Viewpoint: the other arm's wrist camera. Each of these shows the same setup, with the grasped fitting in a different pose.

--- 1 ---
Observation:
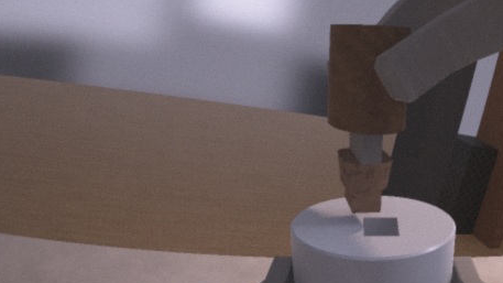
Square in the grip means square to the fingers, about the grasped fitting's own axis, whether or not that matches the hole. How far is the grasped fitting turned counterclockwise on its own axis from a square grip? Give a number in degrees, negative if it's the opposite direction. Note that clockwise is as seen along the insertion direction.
-11
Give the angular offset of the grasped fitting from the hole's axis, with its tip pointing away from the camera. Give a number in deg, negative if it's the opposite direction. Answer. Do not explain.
2
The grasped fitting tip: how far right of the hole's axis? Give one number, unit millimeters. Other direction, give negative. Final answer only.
-6.5
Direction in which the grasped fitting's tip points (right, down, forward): [-0.04, 0.96, 0.26]

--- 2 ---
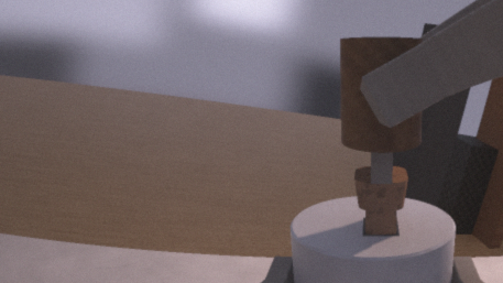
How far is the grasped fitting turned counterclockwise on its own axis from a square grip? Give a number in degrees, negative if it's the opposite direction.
0
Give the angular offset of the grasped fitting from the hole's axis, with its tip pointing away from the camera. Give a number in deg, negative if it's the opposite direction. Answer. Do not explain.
0
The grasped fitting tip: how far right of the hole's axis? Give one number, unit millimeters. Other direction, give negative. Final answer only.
0.0
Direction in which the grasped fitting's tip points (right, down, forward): [0.00, 0.97, 0.23]
